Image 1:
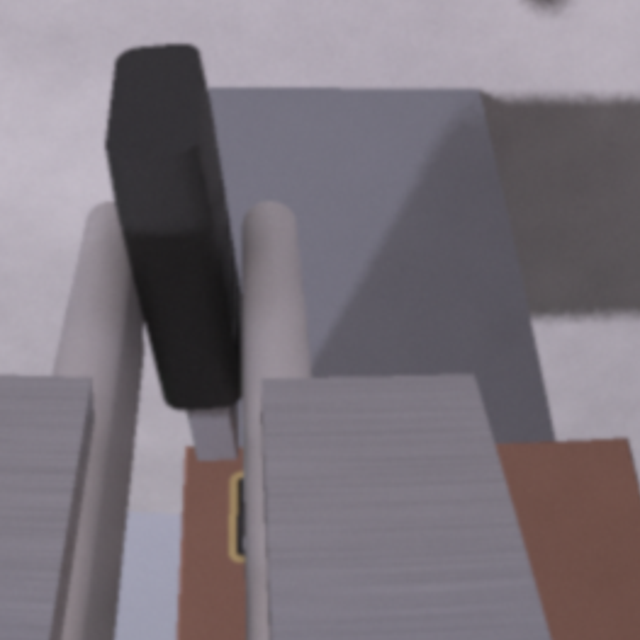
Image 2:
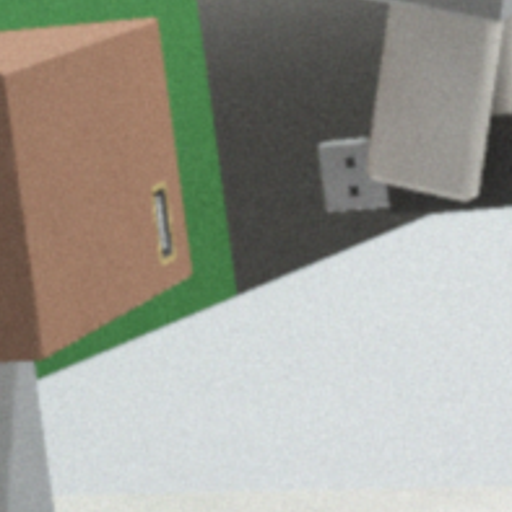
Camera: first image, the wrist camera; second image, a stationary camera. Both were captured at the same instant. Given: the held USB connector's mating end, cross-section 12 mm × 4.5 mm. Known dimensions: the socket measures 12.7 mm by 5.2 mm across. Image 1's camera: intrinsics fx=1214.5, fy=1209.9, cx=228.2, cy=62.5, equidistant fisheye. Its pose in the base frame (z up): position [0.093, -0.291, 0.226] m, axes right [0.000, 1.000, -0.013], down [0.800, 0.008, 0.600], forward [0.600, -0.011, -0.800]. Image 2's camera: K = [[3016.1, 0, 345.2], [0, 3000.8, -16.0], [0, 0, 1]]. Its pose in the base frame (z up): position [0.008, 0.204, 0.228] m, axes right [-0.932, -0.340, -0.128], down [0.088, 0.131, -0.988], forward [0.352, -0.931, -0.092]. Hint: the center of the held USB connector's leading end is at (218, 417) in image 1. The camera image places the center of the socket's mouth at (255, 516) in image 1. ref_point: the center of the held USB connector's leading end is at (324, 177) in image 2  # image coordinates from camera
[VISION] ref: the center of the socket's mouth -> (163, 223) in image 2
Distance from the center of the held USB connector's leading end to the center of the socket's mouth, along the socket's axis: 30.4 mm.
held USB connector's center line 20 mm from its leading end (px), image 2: (432, 167)
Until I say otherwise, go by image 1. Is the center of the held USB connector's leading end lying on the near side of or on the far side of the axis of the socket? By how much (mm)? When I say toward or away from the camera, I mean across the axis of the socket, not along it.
5.6 mm to the near side
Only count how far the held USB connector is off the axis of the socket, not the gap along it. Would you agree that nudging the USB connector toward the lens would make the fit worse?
Yes
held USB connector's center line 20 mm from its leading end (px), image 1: (194, 301)
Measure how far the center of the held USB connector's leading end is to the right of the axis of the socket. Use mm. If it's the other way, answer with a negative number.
-4.7
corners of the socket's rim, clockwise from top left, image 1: (237, 477), (274, 478), (275, 556), (236, 556)
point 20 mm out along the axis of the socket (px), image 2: (265, 216)
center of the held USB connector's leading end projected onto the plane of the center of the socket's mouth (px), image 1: (219, 551)
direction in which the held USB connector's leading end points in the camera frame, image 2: [-0.96, 0.10, 0.24]
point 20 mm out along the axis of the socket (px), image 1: (258, 431)
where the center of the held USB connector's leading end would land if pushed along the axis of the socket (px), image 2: (169, 187)
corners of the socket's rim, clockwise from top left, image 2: (153, 191), (164, 186), (173, 254), (162, 260)
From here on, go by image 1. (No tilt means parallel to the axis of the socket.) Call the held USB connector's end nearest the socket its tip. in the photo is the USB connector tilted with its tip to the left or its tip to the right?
right
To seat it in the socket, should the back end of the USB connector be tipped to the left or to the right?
right
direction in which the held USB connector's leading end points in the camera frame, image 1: [0.11, 0.79, 0.60]
